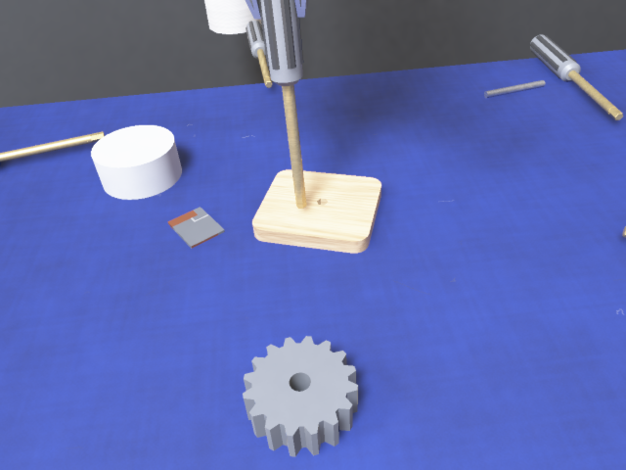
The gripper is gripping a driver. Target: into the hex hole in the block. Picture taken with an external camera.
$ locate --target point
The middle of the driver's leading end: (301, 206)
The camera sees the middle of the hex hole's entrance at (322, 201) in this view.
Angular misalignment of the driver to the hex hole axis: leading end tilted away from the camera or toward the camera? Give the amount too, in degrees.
toward, 5 degrees
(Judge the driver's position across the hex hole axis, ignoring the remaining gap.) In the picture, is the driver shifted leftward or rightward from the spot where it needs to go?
It's shifted leftward.
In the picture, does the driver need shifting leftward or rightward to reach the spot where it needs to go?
It needs shifting rightward.
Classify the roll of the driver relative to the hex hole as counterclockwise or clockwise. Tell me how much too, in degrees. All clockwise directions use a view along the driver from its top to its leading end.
Hard to tell from this view: somewhere between 13 degrees clockwise and 25 degrees counterclockwise. I'd look again from closer, or from another side.
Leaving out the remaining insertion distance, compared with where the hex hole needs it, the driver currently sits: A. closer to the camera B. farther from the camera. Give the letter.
A
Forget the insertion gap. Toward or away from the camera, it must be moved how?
Away from the camera
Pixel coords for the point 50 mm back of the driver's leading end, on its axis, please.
(293, 132)
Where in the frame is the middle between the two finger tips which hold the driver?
(281, 12)
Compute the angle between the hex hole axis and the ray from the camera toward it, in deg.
53 degrees
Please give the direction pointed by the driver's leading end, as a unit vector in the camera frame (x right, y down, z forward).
[0.08, 0.81, 0.58]
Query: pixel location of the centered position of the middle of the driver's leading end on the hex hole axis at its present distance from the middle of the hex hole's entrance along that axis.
(322, 196)
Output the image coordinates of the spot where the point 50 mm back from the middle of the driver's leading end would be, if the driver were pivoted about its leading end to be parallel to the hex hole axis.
(295, 135)
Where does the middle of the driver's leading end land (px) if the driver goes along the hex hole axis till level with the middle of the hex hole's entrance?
(302, 211)
